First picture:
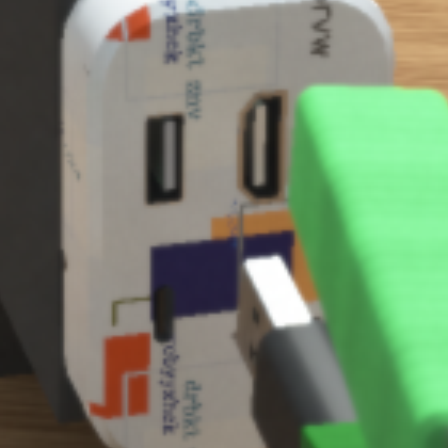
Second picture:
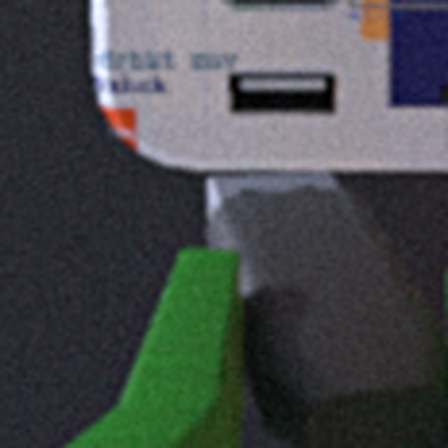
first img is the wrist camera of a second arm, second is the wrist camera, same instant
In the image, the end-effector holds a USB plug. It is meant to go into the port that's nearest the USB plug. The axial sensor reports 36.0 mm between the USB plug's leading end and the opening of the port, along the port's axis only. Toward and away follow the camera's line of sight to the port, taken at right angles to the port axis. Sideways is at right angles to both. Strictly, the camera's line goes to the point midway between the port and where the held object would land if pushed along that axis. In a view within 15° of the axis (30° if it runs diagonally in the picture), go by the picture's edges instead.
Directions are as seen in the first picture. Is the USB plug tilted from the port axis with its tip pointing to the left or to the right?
Right
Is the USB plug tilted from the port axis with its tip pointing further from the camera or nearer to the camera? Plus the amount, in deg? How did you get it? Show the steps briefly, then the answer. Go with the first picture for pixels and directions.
If it were straight, the USB plug would be seen about 35° from end-on
It's seen about 45° from end-on
Its back end leans 45 - 35 = 10° further from the camera, so its tip points nearer to the camera
So: 10° nearer
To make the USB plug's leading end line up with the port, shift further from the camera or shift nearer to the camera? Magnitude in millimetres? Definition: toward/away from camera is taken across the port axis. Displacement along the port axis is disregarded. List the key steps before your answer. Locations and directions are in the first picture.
The first picture: tip at (256, 299), port at (164, 159)
The second picture: tip at (269, 194), port at (282, 93)
Let g be the gap along the axis, d the offset away from the first picture's camera, and s the offset to the right in the first picture
s ≈ -0.1 mm
In the first picture it looks 18.8 mm out along the axis: 0.52 g + 0.85 d = 18.8
In the second picture it looks 10.0 mm out along the axis: 0.27 g - 0.59 d - 0.76 s = 10.0
Solving: g = 36.4 mm, d = -0.2 mm
So: 0.2 mm further
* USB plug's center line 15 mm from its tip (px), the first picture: (301, 390)
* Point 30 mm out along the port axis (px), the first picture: (241, 273)
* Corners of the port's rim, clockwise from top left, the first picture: (146, 117), (183, 113), (182, 200), (145, 204)
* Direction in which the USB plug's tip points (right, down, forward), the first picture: [-0.16, -0.47, 0.87]
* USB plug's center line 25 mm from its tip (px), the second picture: (312, 287)
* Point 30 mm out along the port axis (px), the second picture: (271, 173)
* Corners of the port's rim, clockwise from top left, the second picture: (228, 72), (335, 73), (335, 113), (229, 113)
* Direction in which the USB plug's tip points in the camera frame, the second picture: [-0.19, -0.29, 0.94]
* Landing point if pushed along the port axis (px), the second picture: (282, 94)
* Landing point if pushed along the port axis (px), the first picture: (163, 159)
